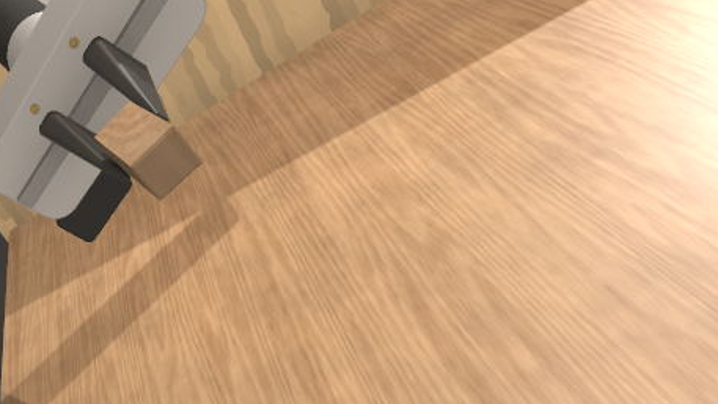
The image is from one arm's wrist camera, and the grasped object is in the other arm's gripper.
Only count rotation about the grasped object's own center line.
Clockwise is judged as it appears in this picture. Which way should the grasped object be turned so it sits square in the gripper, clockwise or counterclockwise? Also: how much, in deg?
counterclockwise, 15°
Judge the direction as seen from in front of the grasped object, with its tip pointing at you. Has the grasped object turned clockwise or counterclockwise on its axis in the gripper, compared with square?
clockwise
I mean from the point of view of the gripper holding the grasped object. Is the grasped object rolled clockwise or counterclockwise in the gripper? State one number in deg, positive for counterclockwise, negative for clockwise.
15
